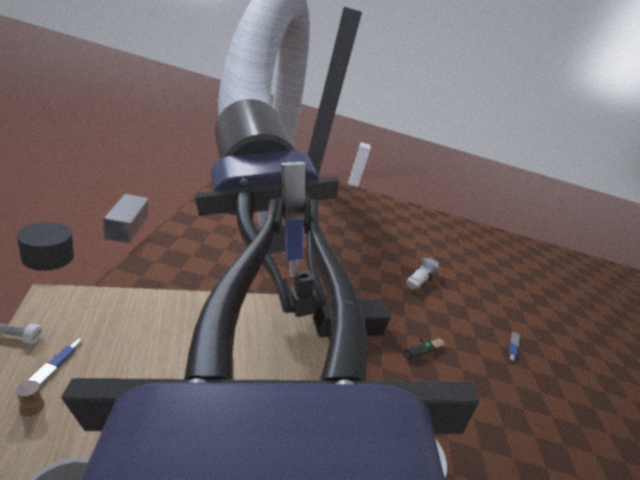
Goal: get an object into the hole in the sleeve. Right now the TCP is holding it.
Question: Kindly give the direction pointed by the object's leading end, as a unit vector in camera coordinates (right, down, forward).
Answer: [-0.02, 0.90, 0.43]

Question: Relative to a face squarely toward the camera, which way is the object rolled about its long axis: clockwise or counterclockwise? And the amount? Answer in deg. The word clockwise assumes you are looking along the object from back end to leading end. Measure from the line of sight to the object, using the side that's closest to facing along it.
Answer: Can't tell exactly from this view: somewhere between 13° clockwise and 24° counterclockwise. I'd look again from closer, or from another side.

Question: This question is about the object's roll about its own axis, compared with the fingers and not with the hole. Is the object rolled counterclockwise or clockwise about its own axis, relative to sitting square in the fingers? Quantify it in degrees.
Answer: Can't tell exactly from this view: somewhere between 6° clockwise and 31° counterclockwise. I'd look again from closer, or from another side.

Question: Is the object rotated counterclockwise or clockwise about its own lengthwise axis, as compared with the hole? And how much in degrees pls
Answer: Hard to tell from this view: somewhere between 22° clockwise and 15° counterclockwise. I'd look again from closer, or from another side.

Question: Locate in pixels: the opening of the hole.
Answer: (303, 276)

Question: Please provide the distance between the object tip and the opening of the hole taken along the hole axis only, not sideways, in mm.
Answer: 0.5 mm

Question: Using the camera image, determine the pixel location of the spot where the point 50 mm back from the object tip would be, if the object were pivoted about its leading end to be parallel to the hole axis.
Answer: (292, 186)

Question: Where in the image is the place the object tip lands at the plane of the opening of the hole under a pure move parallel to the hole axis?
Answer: (294, 276)

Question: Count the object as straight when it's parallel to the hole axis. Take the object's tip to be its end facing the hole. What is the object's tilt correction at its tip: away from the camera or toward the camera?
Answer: The tip needs 12° away from the camera.

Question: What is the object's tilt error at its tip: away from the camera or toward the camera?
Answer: The tip is off by 12° toward the camera.

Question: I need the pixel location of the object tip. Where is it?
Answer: (294, 275)
